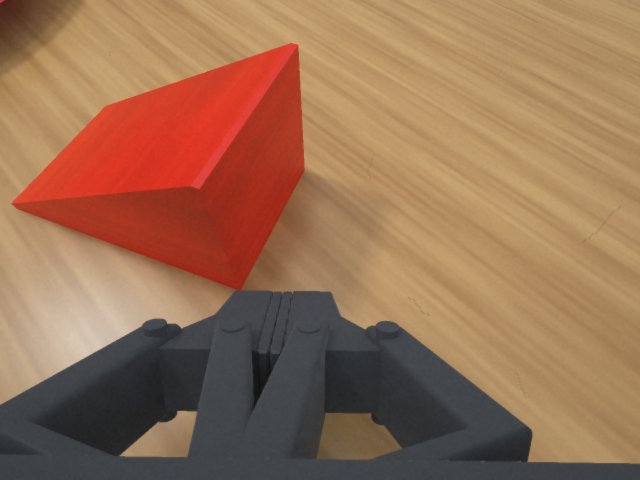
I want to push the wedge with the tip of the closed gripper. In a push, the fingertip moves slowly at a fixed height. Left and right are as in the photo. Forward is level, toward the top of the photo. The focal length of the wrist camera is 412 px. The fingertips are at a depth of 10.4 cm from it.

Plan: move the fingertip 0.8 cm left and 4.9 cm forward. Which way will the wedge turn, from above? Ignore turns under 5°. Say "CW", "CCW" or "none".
CCW

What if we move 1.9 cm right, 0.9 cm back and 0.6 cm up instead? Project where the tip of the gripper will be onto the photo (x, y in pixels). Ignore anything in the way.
(361, 343)

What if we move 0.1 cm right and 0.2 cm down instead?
(289, 318)

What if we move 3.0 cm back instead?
(276, 449)

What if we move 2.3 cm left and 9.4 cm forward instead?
(232, 77)

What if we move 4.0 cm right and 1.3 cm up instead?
(455, 294)
